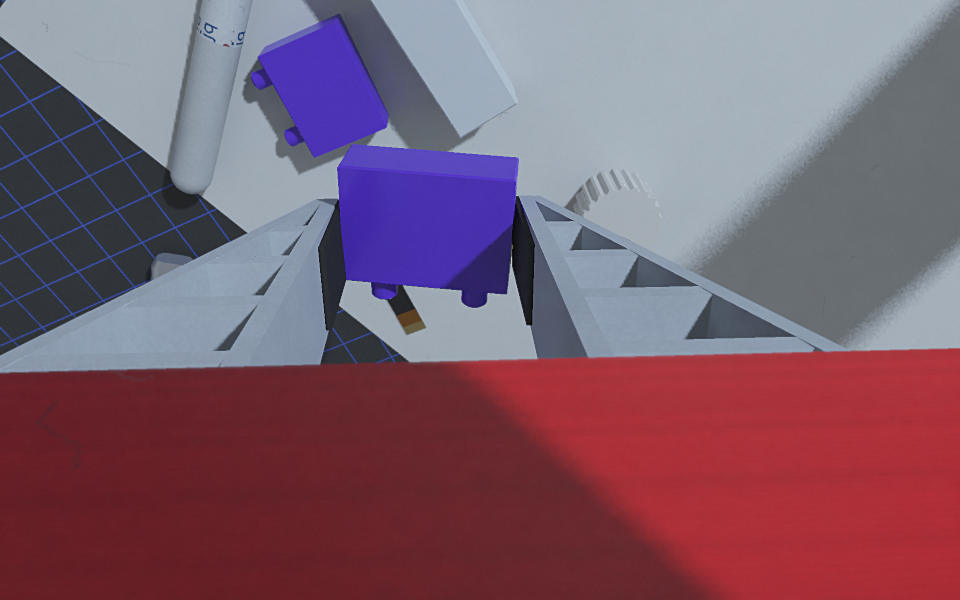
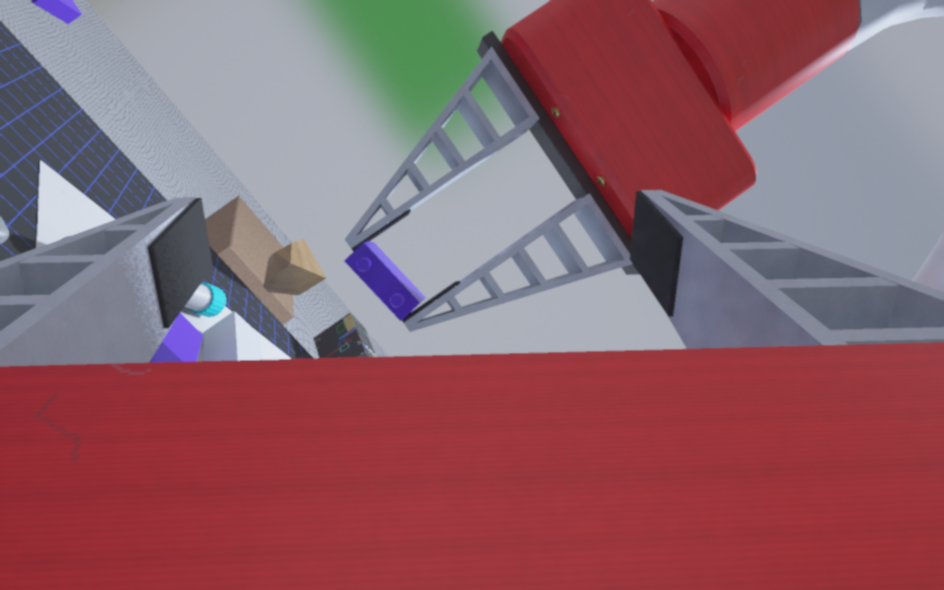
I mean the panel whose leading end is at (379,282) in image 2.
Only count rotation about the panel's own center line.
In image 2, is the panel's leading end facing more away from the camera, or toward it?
toward

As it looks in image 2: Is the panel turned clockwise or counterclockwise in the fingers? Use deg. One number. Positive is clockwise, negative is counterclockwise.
-8.4

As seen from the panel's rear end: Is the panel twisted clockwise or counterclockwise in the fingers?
clockwise

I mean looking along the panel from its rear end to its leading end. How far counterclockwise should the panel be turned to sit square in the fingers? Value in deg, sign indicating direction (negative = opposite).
8.4

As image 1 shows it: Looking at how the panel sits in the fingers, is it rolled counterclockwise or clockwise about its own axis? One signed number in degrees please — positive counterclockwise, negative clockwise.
-8.4

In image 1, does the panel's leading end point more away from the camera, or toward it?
away
